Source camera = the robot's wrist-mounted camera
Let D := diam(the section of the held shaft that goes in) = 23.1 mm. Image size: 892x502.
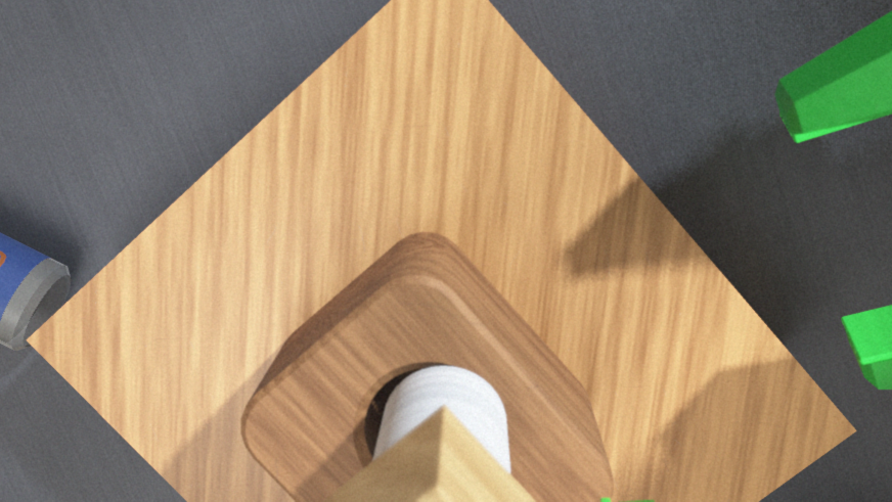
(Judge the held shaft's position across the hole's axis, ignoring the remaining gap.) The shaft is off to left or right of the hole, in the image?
Right
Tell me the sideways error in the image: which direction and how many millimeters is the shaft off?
Right, 2.6 mm
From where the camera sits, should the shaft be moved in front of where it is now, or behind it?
behind
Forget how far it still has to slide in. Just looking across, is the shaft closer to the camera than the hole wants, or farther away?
closer
